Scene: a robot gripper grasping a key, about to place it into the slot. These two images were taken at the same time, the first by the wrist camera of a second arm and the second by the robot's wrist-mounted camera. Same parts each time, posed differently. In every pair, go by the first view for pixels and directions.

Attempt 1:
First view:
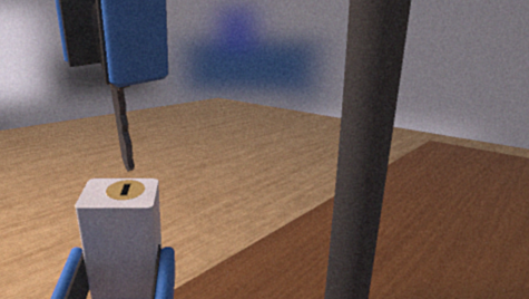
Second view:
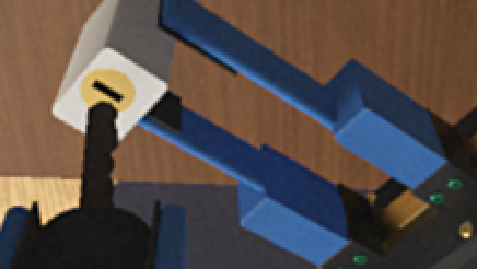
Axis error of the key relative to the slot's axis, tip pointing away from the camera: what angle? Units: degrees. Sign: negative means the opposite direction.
8
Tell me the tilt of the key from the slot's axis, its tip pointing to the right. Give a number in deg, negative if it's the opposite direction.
3
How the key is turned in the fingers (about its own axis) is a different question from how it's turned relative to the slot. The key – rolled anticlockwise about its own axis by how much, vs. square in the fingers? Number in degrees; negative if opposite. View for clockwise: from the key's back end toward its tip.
-11
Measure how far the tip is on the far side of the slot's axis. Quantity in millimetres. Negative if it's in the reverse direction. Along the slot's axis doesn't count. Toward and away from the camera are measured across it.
0.1
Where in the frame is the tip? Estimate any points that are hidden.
[129, 169]
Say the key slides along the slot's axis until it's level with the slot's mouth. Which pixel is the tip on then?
[131, 188]
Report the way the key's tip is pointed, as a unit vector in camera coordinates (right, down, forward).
[-0.02, 0.82, 0.57]

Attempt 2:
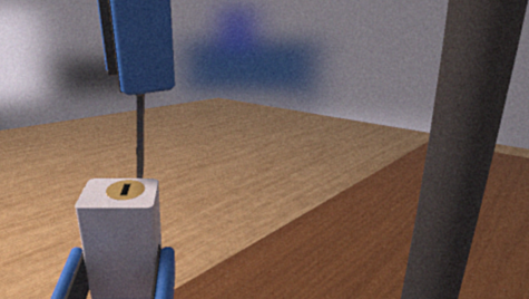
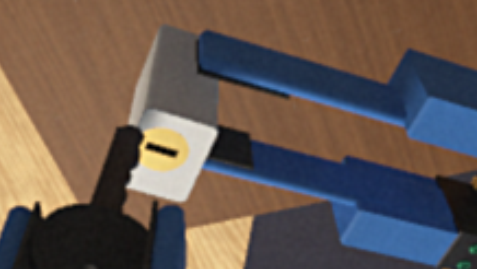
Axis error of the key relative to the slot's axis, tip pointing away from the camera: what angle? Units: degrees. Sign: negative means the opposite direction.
-3
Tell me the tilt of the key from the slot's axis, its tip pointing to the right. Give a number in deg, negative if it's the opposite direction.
-4
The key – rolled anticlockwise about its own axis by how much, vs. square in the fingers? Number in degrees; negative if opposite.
-19
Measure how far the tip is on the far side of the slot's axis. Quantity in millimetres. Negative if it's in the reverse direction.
7.7
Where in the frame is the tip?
[140, 176]
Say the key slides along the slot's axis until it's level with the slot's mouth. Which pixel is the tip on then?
[140, 177]
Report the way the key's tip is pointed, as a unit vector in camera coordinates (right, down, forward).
[-0.09, 0.92, 0.37]

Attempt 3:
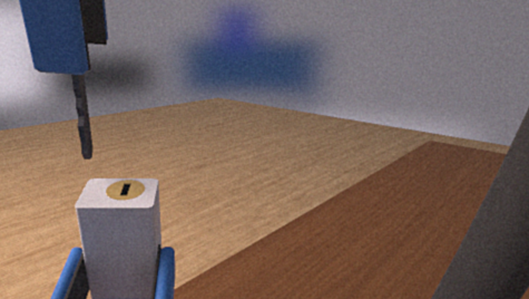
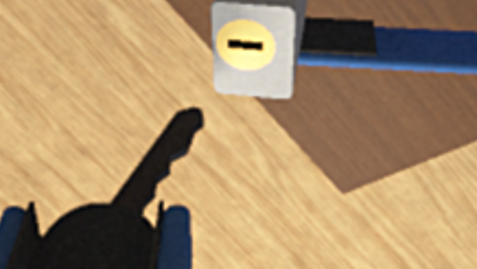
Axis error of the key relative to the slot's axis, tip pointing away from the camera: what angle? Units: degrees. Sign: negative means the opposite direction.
-15
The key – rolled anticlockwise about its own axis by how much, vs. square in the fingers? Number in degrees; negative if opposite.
1
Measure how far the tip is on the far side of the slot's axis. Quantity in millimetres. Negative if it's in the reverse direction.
14.5
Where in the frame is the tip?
[88, 158]
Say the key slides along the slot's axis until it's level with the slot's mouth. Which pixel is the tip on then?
[90, 175]
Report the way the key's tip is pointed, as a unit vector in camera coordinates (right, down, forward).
[0.05, 0.98, 0.20]

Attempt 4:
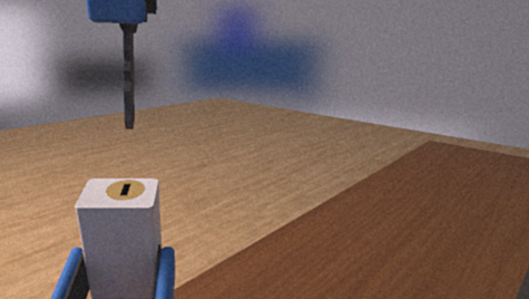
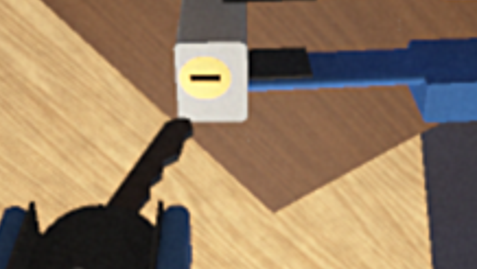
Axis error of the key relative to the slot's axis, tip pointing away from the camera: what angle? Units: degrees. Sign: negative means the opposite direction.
-19
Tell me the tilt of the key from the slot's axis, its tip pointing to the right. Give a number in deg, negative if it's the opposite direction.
-4
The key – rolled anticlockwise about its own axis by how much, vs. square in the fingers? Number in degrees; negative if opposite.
0
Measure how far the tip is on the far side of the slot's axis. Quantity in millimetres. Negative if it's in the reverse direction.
3.1
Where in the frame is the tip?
[129, 129]
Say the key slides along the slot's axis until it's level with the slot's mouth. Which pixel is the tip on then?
[134, 184]
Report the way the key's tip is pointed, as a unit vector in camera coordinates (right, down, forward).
[-0.02, 0.99, 0.12]

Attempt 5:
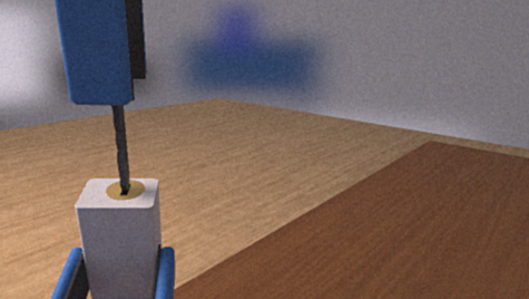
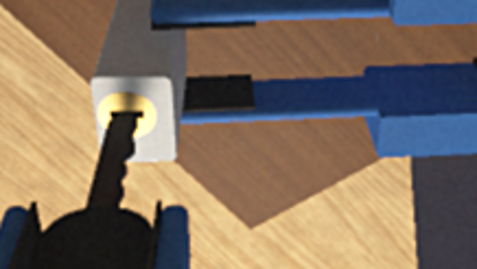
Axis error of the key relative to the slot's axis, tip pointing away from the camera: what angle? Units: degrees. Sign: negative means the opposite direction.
0
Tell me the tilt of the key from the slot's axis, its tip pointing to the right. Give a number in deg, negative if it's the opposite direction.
0
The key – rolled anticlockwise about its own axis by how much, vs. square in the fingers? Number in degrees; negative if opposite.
0
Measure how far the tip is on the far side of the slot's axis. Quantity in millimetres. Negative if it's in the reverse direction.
0.0
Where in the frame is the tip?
[125, 188]
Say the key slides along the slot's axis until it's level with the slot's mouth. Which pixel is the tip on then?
[125, 189]
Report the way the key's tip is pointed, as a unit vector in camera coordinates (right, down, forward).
[-0.03, 0.90, 0.44]
